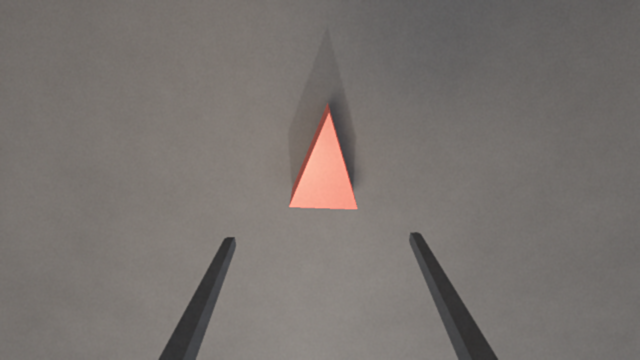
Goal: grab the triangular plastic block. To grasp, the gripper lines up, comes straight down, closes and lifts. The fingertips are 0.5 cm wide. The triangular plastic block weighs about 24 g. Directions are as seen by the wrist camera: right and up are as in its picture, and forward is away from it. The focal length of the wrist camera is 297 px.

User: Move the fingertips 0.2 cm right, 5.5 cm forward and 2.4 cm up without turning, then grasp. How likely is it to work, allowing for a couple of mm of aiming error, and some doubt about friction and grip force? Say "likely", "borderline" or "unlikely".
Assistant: unlikely

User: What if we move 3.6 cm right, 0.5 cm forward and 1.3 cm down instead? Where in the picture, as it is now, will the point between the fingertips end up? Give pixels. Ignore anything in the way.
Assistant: [416, 270]

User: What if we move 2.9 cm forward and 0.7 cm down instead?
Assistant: [321, 241]

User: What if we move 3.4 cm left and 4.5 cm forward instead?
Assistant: [255, 221]

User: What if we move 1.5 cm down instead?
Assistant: [322, 280]
